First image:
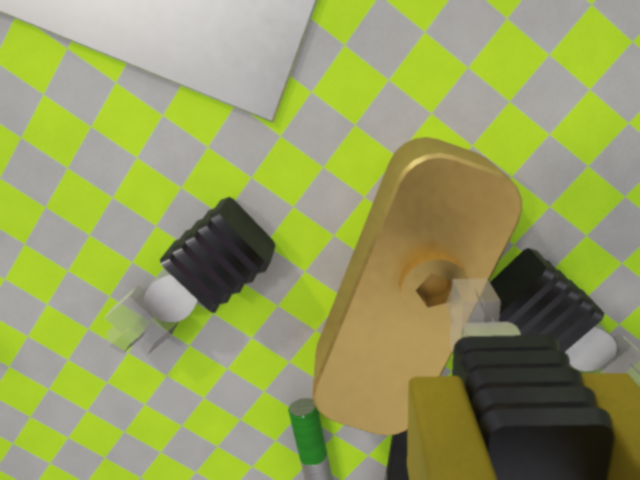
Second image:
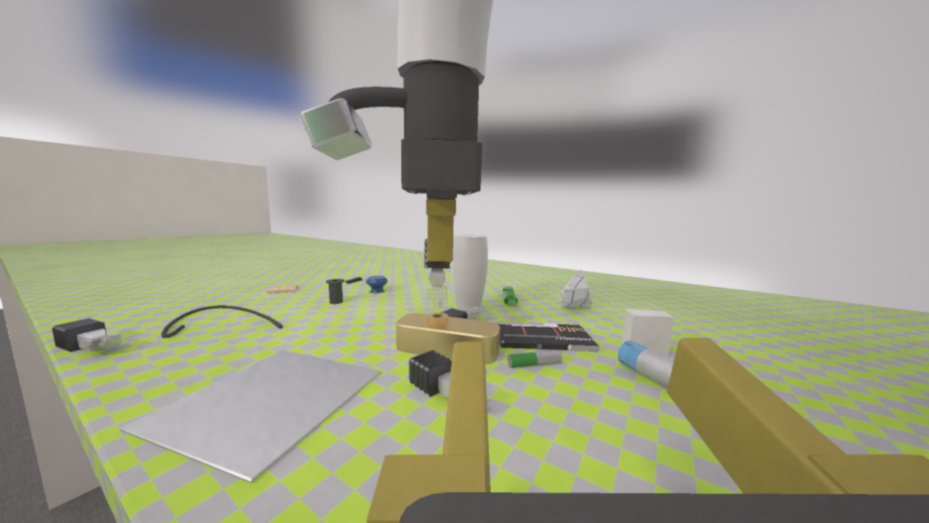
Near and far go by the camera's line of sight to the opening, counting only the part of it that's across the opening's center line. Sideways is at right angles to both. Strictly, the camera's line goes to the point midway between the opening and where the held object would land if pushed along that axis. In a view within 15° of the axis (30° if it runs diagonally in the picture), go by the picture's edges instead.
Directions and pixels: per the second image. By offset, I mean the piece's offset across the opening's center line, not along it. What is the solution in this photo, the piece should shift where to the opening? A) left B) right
B
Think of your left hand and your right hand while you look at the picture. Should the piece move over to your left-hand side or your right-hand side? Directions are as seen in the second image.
It should move over to the right-hand side.
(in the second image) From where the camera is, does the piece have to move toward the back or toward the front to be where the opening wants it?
front
